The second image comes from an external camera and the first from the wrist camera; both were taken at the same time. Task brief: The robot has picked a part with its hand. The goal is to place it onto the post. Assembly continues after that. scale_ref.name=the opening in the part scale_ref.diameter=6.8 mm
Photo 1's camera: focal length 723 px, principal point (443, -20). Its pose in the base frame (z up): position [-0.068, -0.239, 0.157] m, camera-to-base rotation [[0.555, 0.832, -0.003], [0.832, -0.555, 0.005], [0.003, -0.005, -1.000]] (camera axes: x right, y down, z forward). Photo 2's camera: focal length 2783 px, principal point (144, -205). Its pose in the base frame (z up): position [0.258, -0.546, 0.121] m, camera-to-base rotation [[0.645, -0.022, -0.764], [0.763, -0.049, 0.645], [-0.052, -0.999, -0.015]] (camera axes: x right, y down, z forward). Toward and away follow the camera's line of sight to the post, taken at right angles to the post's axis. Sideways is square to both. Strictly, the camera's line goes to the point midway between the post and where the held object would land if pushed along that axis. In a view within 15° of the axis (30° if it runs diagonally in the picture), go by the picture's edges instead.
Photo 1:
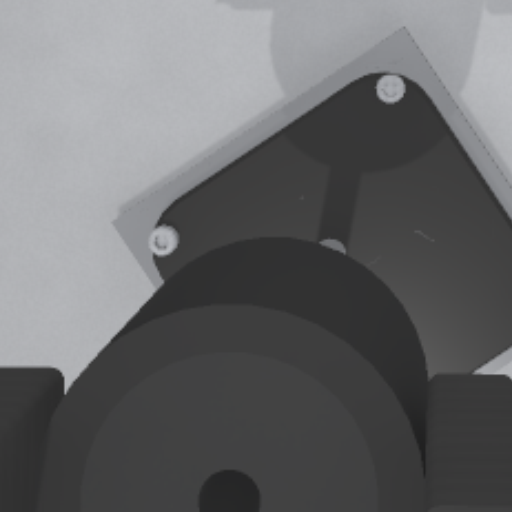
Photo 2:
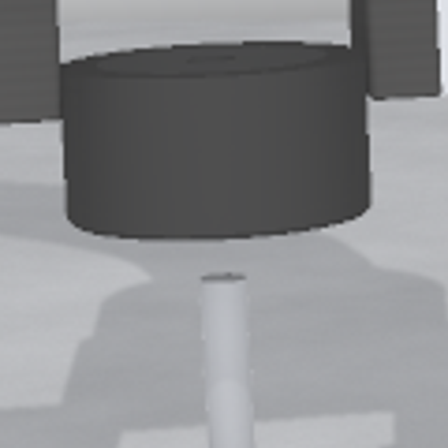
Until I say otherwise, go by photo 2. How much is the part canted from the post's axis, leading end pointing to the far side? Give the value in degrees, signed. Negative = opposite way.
0
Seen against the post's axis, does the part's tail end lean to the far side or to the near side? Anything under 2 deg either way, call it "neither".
neither
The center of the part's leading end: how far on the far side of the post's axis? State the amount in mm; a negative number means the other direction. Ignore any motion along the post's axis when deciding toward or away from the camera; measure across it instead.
0
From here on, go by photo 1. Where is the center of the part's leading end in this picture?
(275, 389)
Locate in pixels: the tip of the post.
(288, 355)
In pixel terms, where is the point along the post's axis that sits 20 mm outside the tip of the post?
(254, 439)
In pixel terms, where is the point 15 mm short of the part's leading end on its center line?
(246, 460)
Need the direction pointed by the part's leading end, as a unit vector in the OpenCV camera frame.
[0.00, 0.01, 1.00]
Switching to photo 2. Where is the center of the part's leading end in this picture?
(219, 214)
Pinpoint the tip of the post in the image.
(222, 277)
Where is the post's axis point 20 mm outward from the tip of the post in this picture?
(215, 135)
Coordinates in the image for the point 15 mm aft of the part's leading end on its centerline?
(213, 107)
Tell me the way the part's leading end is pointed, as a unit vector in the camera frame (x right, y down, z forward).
[0.05, 1.00, 0.01]
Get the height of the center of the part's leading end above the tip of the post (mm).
9 mm
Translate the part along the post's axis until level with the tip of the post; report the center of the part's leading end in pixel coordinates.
(222, 277)
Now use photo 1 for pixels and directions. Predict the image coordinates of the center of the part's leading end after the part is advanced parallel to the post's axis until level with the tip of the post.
(288, 355)
